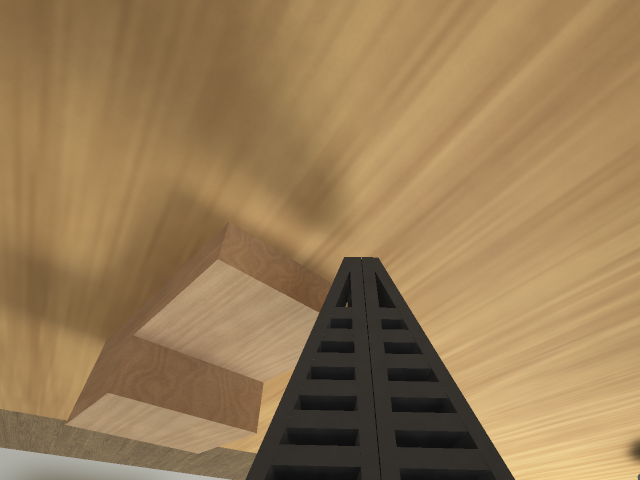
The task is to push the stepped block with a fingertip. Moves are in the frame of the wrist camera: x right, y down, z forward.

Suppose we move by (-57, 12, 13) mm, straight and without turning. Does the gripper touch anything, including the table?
Yes

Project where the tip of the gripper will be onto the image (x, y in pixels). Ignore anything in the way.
(188, 303)

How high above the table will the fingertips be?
12 mm

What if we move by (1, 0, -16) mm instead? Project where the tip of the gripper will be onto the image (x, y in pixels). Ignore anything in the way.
(370, 279)

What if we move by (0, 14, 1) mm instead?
(358, 317)
